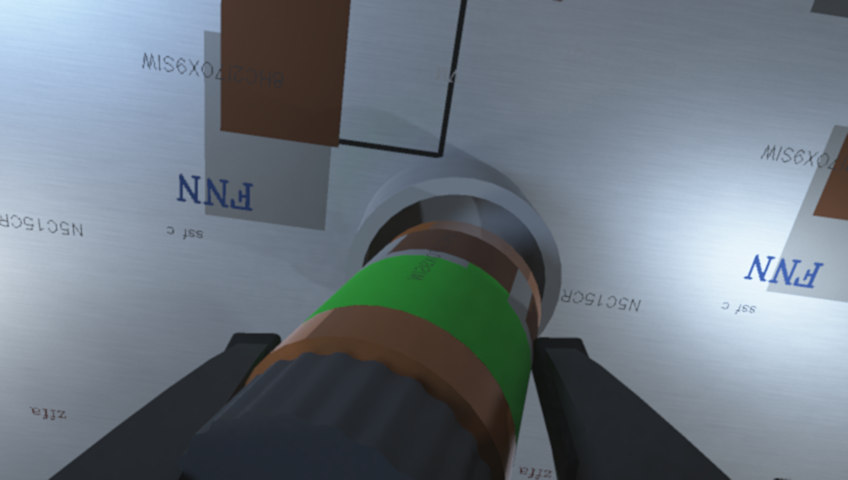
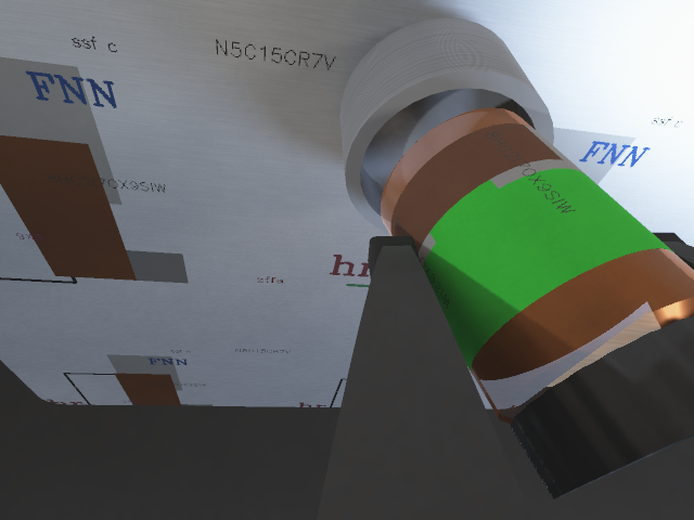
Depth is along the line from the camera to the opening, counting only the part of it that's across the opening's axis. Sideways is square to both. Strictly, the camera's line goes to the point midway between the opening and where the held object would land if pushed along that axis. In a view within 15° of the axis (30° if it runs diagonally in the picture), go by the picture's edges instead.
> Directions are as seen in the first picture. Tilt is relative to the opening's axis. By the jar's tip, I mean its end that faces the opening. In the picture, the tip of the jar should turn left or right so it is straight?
left
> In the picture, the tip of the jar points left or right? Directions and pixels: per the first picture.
right
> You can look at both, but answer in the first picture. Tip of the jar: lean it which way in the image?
Left
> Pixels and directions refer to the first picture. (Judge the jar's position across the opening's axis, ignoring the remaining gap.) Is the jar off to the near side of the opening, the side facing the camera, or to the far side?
far
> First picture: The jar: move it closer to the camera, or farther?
Closer
